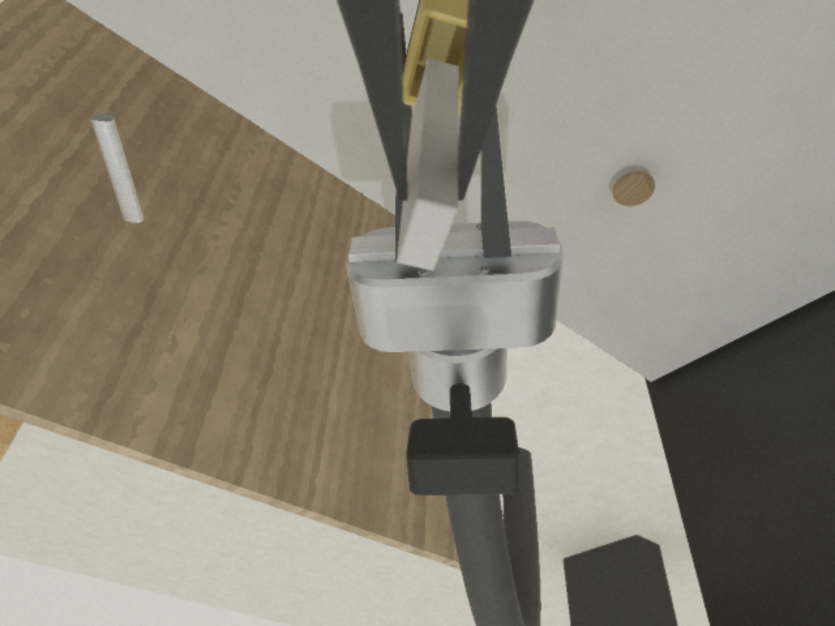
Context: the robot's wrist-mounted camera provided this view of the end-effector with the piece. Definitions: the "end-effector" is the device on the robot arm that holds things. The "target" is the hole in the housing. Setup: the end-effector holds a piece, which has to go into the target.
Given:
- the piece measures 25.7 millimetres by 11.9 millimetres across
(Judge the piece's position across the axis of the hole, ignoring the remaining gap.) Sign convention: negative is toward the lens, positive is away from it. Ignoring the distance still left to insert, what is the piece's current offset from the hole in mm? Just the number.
1

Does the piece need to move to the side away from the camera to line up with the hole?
No

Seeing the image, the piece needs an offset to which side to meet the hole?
The right

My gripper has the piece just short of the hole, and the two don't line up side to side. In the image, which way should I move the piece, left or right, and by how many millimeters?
Right, 2 mm

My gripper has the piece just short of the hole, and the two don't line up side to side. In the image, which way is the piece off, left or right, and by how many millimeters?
Left, 2 mm

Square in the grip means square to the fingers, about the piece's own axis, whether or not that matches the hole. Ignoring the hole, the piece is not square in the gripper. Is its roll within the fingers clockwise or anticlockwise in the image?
Clockwise

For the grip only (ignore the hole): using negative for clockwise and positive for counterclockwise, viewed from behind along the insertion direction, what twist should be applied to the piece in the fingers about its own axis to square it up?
15°
